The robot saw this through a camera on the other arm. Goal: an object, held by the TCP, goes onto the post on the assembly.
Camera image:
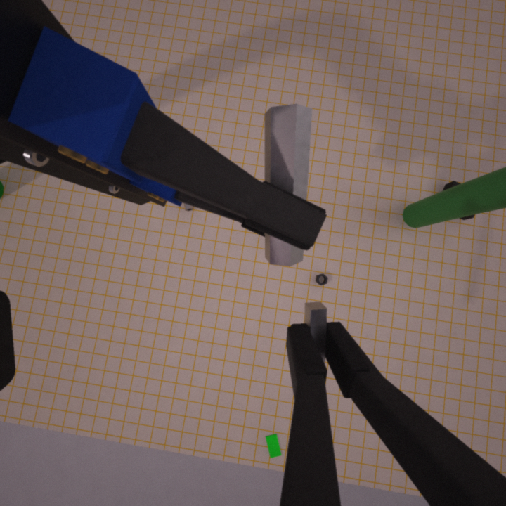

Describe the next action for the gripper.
Tilt the object's tail end 2° left and 9° away from the camera, pivoting on its leading end. Turn it 5° clockwise, as seen from its tail end. Shift the object 12.0 mm right and 0.9 mm toward the camera. Then push it straight on.

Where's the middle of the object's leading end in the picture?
[283, 259]

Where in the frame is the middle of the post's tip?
[315, 305]

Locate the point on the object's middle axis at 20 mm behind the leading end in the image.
[284, 205]

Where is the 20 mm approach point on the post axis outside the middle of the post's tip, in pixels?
[317, 252]

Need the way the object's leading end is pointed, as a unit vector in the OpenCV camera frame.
[0.02, 0.94, 0.34]

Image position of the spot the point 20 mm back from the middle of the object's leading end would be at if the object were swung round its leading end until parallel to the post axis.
[283, 204]

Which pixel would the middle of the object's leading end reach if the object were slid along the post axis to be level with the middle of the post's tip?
[283, 302]
